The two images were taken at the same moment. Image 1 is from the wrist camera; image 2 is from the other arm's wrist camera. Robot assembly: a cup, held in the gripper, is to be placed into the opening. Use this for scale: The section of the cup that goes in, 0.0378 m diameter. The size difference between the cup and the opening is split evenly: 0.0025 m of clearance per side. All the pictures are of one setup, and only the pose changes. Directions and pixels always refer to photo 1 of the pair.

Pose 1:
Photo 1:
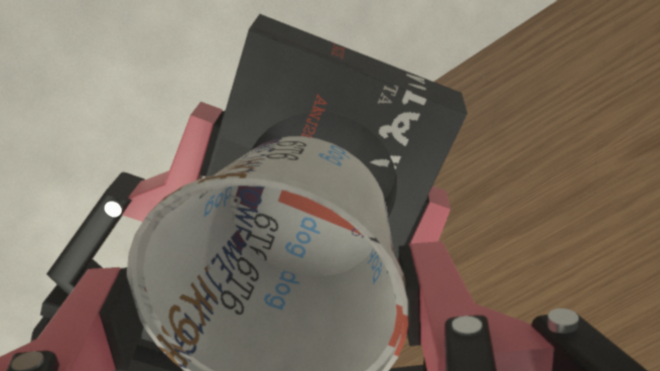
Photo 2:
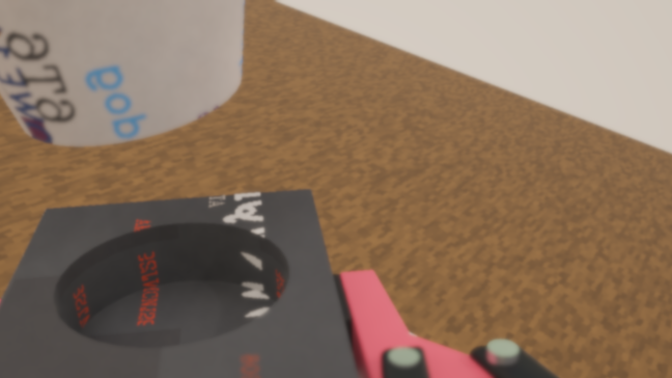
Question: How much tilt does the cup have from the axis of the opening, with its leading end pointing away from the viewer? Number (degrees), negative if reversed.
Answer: -4
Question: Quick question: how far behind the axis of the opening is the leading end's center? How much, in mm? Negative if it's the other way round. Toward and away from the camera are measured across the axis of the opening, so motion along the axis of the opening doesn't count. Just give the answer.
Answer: -8

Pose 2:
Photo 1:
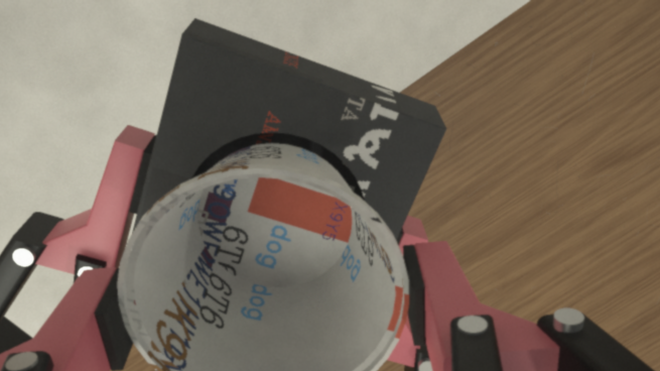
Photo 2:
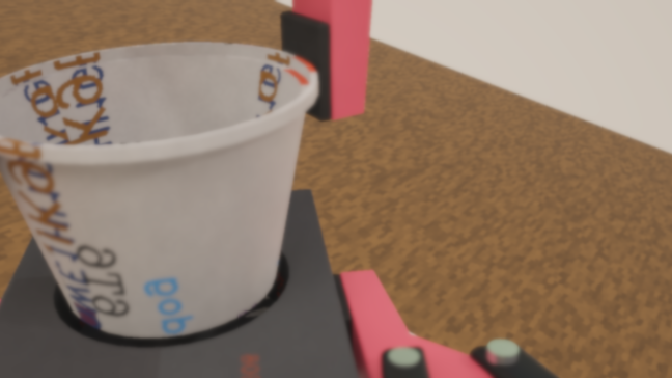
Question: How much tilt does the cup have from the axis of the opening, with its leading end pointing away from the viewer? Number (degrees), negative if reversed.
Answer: 0
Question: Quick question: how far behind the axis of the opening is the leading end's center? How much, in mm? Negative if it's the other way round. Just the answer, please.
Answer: 0

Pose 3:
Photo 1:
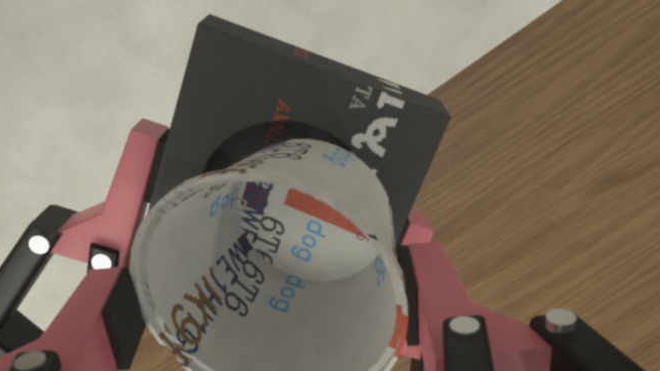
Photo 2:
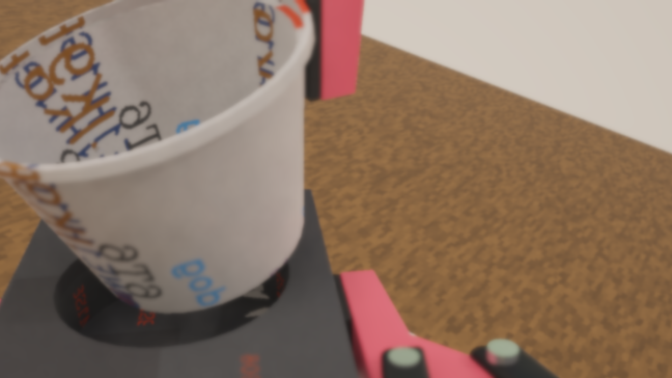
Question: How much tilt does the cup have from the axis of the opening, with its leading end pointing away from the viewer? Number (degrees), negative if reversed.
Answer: -8
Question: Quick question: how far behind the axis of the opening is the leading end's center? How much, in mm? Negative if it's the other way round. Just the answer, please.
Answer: -1

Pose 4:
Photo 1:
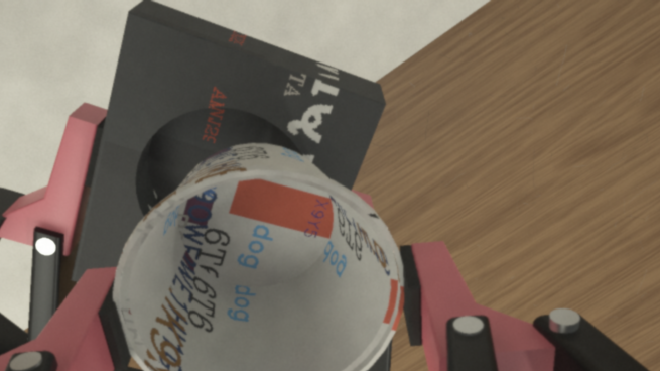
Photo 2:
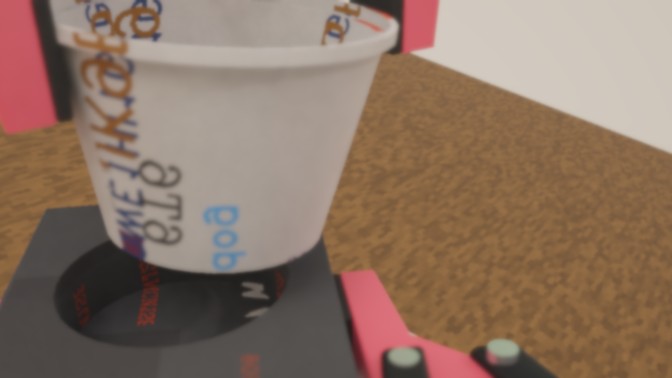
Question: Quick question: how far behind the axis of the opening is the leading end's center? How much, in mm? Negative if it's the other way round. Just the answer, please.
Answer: 0

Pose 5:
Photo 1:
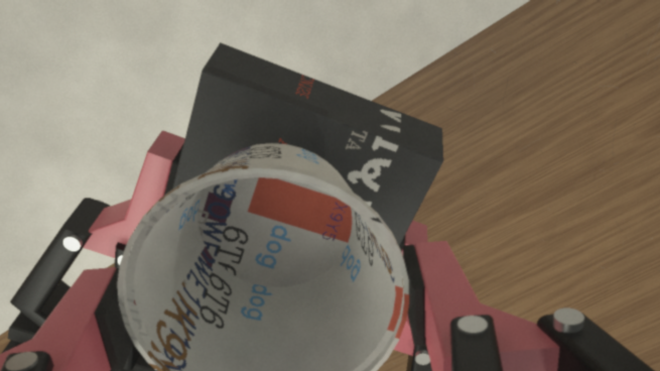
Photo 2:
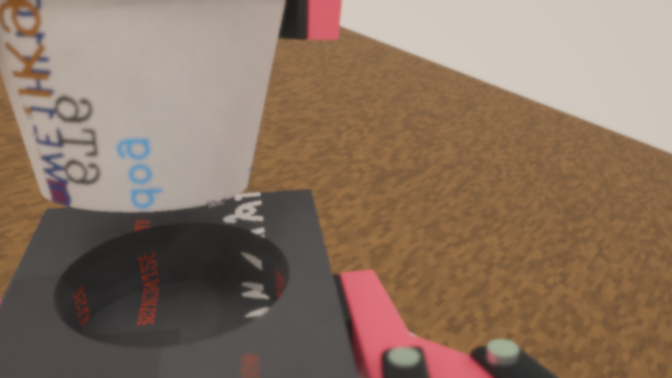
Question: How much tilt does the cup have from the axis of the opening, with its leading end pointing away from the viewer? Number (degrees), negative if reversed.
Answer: 10
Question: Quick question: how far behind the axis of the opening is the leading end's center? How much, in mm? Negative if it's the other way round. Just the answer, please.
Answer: -12
